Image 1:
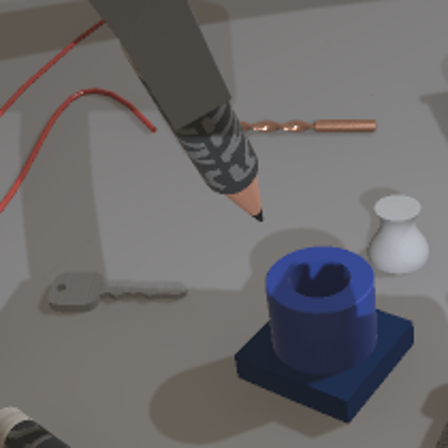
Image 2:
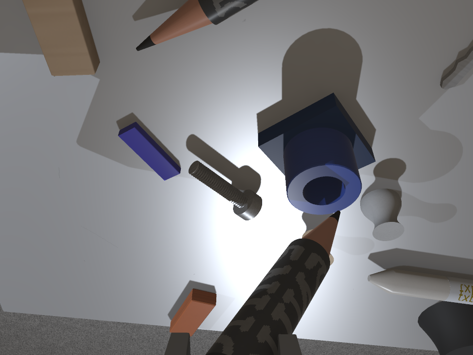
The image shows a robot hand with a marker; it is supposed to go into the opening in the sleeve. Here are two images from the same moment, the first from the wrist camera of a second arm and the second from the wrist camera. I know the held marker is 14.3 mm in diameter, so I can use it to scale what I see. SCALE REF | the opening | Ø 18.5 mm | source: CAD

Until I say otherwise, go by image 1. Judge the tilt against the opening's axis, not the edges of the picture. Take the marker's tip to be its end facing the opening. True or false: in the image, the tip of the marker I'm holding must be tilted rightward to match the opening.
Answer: False

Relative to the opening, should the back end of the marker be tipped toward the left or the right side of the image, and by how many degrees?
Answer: Toward the right side, 10 degrees

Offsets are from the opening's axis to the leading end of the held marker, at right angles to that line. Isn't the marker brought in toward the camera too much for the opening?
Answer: Yes

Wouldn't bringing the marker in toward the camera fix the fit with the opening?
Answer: No

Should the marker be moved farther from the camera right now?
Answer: Yes

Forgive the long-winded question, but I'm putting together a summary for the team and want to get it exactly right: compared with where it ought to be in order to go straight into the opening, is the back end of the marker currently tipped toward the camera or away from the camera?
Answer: Toward

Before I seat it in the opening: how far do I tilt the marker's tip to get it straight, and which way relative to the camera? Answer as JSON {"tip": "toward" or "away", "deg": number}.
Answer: {"tip": "toward", "deg": 32}

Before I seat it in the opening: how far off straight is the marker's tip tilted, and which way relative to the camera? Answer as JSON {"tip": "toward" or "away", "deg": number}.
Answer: {"tip": "away", "deg": 32}

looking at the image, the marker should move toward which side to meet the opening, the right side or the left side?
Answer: the right side

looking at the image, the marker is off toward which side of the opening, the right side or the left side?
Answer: the left side
